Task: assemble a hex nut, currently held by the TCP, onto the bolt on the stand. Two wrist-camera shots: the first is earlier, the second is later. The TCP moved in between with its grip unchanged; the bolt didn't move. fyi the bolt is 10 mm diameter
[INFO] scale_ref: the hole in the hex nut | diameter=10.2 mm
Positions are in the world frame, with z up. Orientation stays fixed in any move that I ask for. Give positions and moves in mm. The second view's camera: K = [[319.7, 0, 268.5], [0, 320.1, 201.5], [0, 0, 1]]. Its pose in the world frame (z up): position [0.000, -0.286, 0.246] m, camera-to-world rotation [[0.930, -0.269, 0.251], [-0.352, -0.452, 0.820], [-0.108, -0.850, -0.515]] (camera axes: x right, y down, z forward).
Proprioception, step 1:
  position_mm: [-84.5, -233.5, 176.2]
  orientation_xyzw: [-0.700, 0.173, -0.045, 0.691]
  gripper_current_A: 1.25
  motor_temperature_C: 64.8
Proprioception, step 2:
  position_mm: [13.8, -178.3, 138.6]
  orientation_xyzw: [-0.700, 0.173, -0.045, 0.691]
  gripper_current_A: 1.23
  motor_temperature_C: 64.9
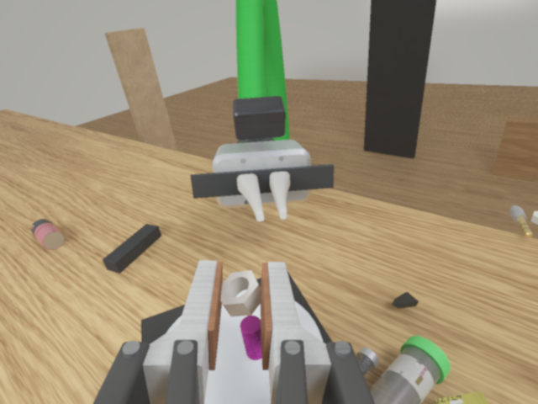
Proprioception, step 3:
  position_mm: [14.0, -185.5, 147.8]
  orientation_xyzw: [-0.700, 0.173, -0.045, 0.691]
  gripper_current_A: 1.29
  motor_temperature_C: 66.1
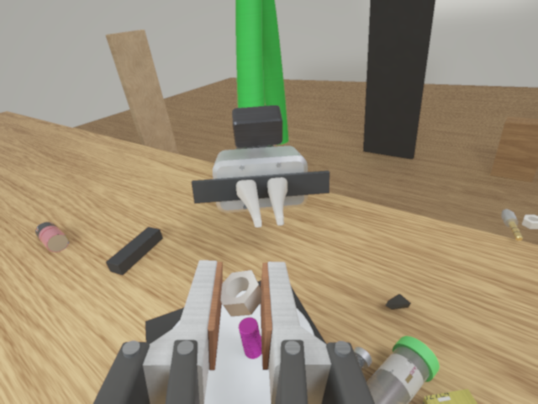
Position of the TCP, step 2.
[13.8, -178.3, 138.6]
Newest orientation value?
[-0.700, 0.173, -0.045, 0.691]
